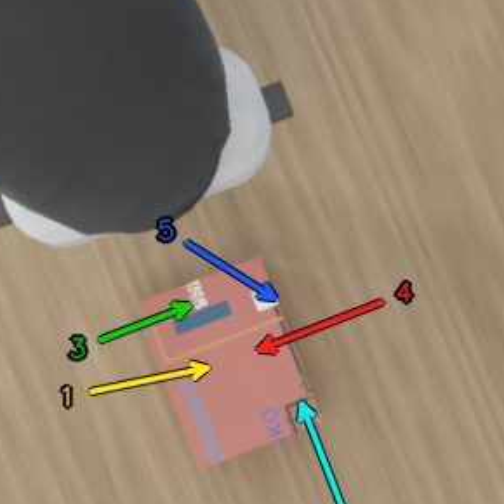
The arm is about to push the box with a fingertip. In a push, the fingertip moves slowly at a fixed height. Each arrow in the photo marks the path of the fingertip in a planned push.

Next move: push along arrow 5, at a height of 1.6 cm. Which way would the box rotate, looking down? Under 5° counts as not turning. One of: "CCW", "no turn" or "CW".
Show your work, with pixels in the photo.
The push goes from [186, 243] to [274, 297].
In the photo, it goes mostly right.
The center of mass is at [230, 361].
The push's line passes above the center of mass.
Pushing right, above the center of mass, turns it clockwise.
Answer: CW
